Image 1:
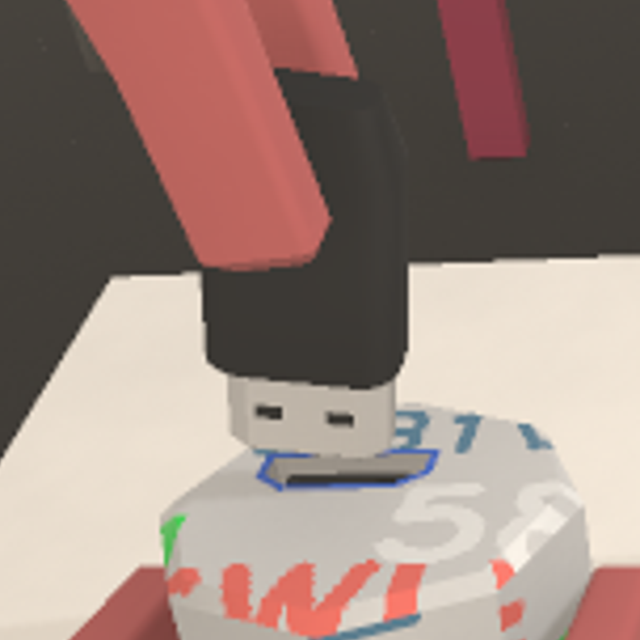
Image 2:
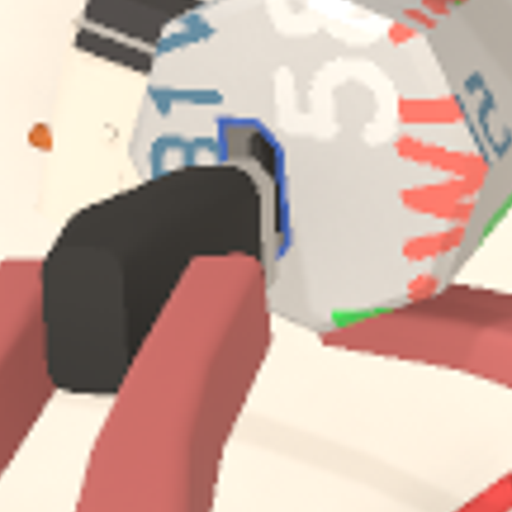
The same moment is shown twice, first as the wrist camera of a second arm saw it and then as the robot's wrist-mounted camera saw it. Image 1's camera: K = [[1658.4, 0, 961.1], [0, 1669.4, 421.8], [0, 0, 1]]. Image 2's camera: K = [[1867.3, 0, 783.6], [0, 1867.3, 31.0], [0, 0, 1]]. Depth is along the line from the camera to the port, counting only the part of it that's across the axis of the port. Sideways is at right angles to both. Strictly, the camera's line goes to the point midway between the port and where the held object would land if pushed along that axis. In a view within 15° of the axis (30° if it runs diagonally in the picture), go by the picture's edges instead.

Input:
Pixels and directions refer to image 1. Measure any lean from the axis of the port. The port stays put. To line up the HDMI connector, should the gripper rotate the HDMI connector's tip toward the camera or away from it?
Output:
Rotate the tip 6° toward the camera.

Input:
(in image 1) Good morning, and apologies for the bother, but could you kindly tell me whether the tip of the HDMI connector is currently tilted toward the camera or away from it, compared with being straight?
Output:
Away

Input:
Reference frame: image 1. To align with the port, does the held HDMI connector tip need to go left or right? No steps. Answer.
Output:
right

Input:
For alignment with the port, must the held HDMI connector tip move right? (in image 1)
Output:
yes

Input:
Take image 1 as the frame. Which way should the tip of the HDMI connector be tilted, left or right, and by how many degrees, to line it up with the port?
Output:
Right, 8 degrees

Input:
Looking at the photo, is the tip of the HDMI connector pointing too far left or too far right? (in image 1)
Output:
It's pointing too far left.

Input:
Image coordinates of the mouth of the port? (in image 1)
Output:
[346, 469]

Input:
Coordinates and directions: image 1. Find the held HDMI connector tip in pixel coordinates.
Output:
[311, 441]

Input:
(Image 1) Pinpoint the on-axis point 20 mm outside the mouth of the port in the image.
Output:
[306, 275]

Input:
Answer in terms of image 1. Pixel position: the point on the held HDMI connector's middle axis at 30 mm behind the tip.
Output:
[302, 139]

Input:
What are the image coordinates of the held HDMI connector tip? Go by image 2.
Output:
[255, 228]

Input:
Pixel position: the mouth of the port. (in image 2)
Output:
[255, 194]

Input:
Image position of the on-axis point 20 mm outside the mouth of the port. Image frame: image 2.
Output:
[160, 273]

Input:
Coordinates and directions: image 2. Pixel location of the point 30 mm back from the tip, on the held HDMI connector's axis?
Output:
[111, 306]

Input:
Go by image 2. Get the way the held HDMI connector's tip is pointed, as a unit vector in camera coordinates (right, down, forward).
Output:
[0.12, -0.11, 0.99]

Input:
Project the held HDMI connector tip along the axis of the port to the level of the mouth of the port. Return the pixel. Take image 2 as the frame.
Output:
[272, 213]

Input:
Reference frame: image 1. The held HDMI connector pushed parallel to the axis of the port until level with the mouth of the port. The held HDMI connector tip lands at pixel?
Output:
[319, 479]
